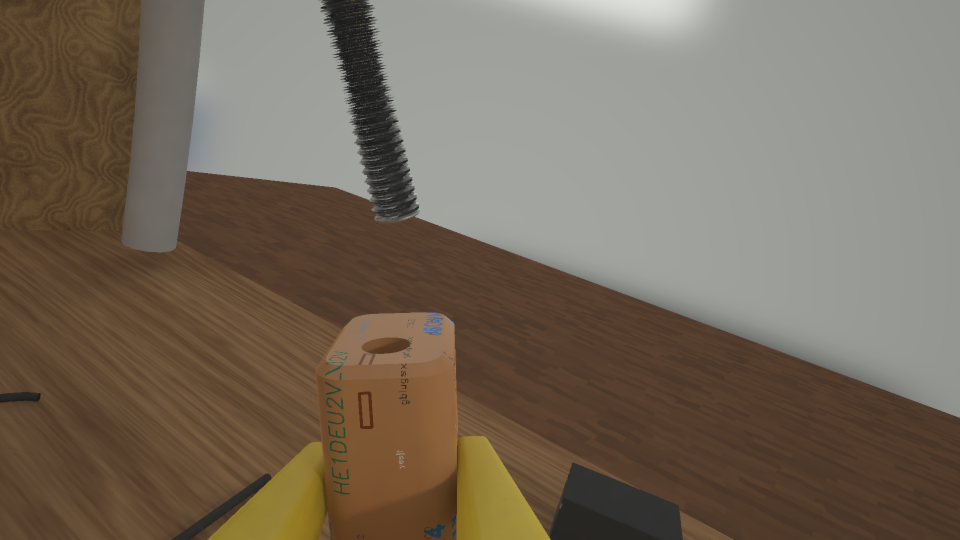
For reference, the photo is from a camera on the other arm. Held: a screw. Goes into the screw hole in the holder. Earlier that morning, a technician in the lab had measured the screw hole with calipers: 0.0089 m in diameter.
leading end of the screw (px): x=398, y=216
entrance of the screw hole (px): x=386, y=345
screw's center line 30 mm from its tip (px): x=350, y=22
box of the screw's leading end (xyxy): [375, 208, 420, 224]
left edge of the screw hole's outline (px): x=361, y=347
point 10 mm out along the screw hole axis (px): x=383, y=292
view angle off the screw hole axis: 71°
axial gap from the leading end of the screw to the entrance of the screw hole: 24.0 mm
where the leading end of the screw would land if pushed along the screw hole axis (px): x=405, y=351
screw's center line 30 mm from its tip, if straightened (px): x=387, y=24
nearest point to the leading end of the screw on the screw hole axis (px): x=378, y=214

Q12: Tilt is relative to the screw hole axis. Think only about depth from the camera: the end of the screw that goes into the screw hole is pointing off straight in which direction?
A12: Away from the camera

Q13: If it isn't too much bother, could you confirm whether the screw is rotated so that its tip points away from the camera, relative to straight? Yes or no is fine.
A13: Yes

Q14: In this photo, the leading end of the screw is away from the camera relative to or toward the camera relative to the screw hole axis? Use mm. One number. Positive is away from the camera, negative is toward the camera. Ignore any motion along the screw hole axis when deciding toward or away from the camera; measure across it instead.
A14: -4.3

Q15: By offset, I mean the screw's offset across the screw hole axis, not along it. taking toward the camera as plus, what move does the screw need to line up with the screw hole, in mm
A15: -4.3 mm

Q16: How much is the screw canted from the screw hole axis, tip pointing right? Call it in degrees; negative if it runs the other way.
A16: 10

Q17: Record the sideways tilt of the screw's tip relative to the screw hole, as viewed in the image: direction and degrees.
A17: Right, 10°
